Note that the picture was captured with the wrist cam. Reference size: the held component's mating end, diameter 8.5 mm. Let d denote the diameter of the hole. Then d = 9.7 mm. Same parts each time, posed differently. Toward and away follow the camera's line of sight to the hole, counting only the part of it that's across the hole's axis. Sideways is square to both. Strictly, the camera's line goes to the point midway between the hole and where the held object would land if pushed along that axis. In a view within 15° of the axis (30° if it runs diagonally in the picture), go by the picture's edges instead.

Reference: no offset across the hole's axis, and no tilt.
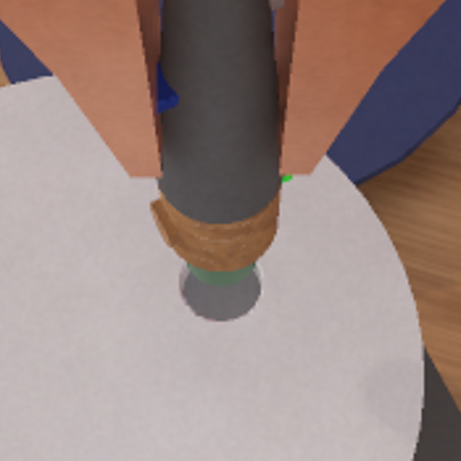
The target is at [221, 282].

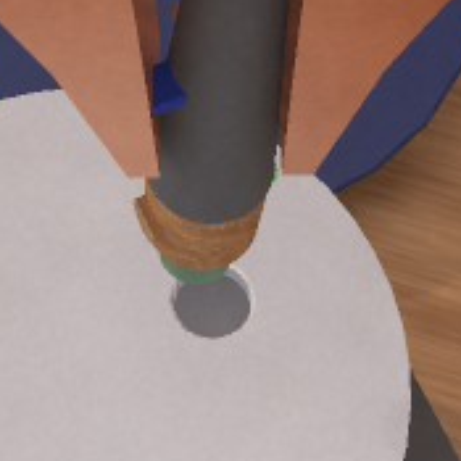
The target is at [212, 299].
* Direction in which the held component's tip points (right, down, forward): [-0.07, 0.25, 0.97]
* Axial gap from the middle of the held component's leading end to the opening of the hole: 12 mm

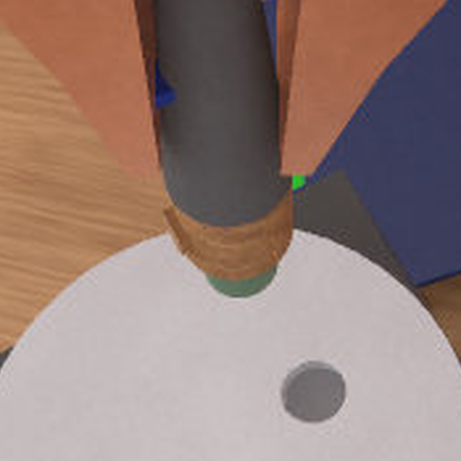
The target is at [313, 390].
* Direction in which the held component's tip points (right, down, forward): [0.07, 0.30, 0.95]
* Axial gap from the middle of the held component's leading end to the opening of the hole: 49 mm

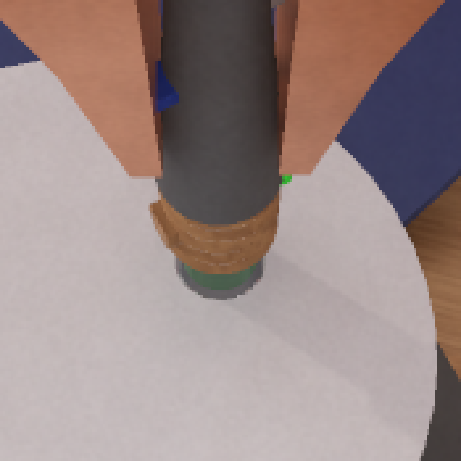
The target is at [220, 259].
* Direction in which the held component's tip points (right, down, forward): [0.01, 0.27, 0.96]
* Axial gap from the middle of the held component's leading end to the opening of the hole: 1 mm

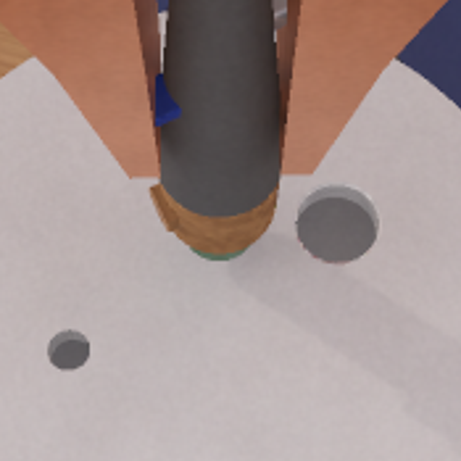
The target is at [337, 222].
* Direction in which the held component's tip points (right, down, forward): [0.00, 0.16, 0.99]
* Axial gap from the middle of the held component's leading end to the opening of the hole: 2 mm

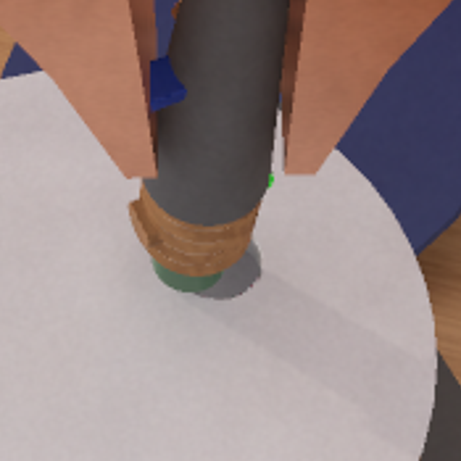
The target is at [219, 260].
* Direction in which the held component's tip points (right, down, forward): [-0.09, 0.28, 0.96]
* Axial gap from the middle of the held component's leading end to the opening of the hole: 1 mm

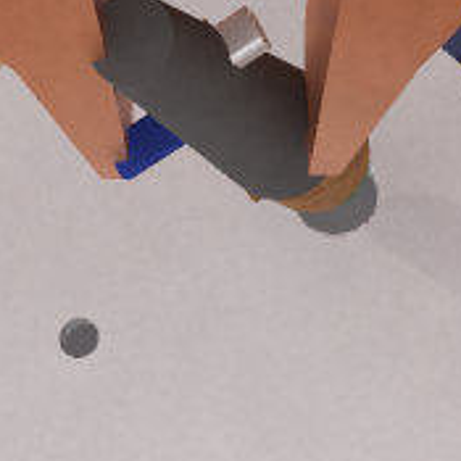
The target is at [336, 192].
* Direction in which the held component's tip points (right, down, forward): [0.32, -0.04, 0.95]
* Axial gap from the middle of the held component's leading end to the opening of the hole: 4 mm

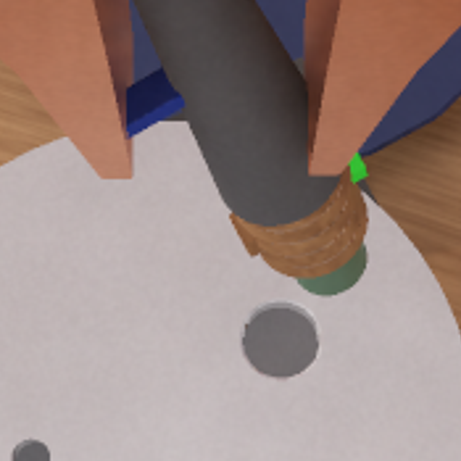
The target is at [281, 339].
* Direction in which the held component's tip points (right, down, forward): [0.30, 0.30, 0.90]

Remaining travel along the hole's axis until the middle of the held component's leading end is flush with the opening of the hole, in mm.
Unclear when looking along the axis: probably 9 to 26 mm. A look from the side would help.
